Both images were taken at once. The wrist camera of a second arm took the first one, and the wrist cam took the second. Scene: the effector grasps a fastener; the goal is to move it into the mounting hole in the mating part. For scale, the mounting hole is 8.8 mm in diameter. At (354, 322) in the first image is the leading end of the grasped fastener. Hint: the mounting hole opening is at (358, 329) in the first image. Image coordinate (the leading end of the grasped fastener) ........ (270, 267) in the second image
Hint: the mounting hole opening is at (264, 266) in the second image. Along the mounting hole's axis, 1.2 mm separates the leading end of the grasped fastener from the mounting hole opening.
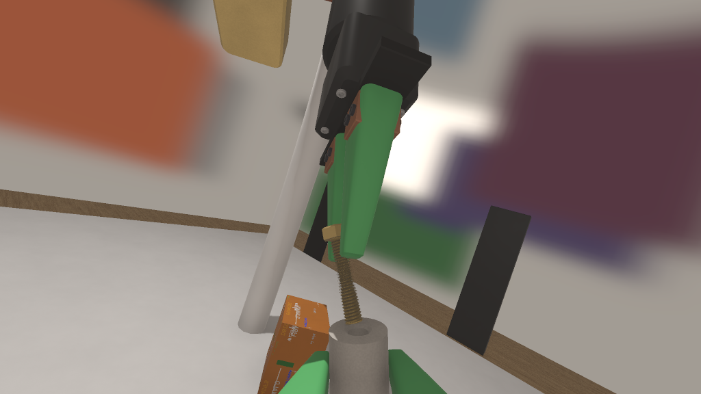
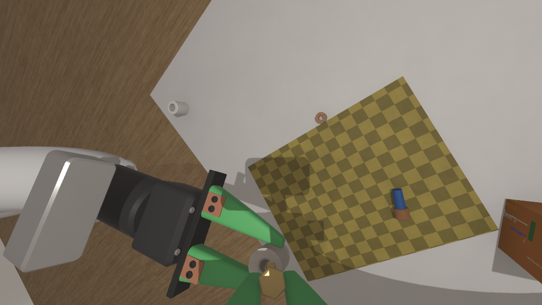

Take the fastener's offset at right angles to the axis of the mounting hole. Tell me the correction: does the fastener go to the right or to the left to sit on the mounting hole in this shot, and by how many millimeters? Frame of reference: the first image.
To the right, 1.6 millimeters
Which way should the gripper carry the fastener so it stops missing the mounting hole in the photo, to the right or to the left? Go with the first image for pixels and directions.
It should carry it to the right.
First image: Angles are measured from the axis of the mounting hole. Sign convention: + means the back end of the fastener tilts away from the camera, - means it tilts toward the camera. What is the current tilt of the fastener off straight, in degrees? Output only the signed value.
+13
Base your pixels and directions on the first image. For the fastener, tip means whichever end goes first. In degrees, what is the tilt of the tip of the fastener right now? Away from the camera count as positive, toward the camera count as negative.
-13°
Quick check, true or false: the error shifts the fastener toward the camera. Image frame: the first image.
False
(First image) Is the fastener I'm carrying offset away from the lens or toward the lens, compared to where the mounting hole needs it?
It's offset away from the lens.
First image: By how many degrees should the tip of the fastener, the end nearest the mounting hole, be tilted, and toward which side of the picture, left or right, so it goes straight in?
11° to the left
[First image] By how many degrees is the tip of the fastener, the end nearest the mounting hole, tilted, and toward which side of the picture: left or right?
11° to the right
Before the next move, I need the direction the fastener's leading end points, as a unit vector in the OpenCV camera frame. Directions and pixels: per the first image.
[0.20, 0.94, -0.26]
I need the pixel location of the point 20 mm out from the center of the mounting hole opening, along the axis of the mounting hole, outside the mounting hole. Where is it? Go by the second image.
(255, 276)
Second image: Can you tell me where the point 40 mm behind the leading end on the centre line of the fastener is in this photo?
(272, 282)
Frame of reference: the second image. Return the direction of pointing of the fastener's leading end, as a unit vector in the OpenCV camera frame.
[-0.02, 0.33, 0.94]
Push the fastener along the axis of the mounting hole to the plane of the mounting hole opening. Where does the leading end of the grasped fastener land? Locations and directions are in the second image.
(271, 267)
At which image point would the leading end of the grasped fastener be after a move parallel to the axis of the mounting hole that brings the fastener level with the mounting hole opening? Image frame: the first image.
(354, 325)
